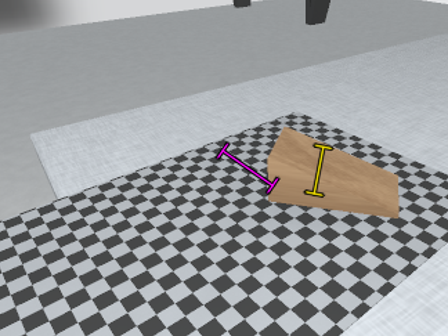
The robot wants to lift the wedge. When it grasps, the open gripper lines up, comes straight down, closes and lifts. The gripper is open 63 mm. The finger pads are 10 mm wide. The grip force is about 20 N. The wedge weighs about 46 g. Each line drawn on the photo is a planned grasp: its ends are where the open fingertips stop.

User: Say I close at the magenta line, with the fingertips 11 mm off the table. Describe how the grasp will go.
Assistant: A finger hits the wedge on the way in.
